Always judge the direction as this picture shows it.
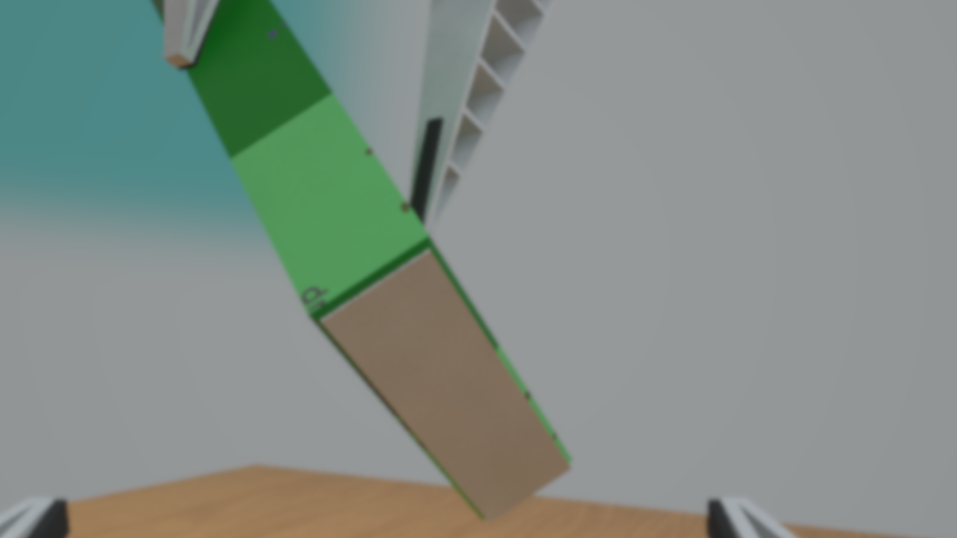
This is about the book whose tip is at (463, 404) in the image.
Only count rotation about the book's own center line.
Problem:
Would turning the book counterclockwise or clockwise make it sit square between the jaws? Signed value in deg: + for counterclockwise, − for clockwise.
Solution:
+12
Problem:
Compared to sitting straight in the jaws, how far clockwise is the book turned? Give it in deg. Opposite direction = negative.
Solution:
+12
